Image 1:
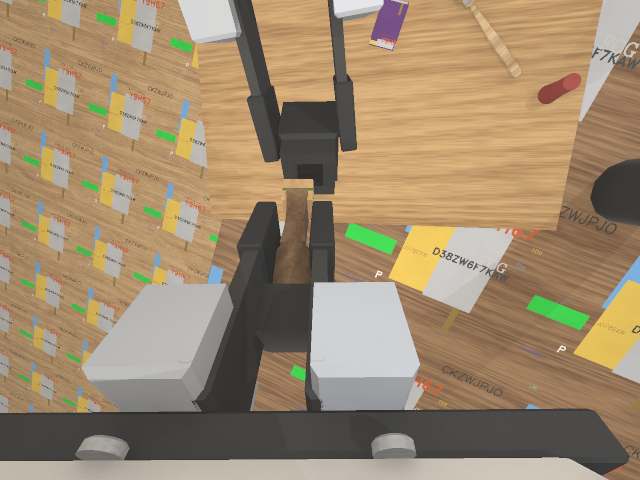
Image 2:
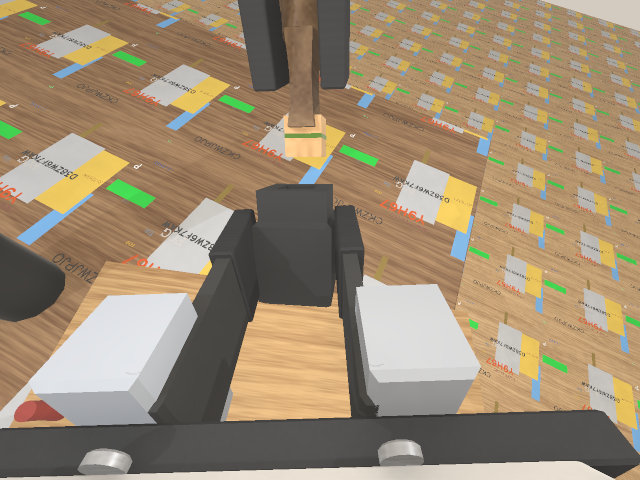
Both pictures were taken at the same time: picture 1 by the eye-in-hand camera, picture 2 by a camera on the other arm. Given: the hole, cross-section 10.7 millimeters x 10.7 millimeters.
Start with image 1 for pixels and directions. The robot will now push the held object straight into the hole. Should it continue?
Not yet. Shift the held object 3 mm right and 1 mm farther from the camera. Then slide it straight in.

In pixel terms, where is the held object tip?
(299, 189)

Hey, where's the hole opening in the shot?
(309, 175)

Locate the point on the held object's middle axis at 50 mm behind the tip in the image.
(289, 325)

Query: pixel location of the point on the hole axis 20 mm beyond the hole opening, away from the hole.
(307, 213)

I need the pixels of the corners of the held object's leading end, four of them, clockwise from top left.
(284, 178), (312, 178), (313, 198), (287, 198)

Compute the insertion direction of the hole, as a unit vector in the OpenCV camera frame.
[-0.01, -0.81, 0.59]

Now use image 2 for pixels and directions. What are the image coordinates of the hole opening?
(298, 187)

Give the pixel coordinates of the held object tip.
(306, 157)

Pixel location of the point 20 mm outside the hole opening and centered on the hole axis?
(296, 116)

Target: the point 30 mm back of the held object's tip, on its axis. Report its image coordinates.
(304, 35)

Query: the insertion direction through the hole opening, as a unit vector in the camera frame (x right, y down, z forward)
[0.00, 0.95, 0.31]

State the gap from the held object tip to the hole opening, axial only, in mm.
9 mm

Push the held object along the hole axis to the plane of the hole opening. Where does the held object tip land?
(307, 187)

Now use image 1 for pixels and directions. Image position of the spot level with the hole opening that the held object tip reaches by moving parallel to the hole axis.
(300, 173)

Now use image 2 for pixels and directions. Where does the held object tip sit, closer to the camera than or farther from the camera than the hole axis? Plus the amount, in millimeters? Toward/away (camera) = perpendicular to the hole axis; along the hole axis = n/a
Closer, 2 mm

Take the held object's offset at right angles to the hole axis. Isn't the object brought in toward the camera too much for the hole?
Yes
